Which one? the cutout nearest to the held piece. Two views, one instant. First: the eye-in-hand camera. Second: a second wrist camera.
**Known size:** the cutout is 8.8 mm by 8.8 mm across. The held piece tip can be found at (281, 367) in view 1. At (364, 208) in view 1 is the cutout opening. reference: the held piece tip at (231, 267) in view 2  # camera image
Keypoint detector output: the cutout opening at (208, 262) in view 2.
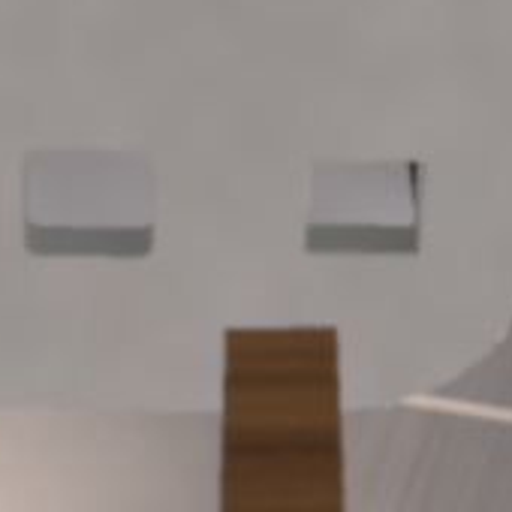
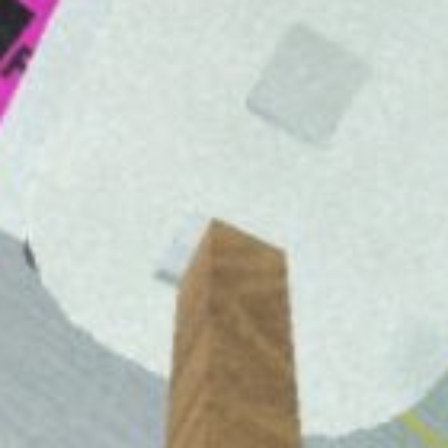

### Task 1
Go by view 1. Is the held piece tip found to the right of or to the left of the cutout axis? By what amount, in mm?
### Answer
6.8 mm left

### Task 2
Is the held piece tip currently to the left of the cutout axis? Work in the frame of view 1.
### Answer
yes

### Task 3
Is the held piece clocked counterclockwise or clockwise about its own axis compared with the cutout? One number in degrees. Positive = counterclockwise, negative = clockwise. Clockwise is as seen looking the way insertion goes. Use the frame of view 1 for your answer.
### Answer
3
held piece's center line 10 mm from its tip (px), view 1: (282, 469)
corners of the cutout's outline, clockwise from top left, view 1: (310, 161), (424, 163), (416, 254), (305, 253)
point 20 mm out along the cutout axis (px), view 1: (380, 385)
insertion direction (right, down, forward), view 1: [-0.03, -0.44, 0.90]
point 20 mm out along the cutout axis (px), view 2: (202, 337)
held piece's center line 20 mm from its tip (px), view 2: (231, 350)
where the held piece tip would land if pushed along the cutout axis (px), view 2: (233, 206)
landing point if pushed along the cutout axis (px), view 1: (277, 214)
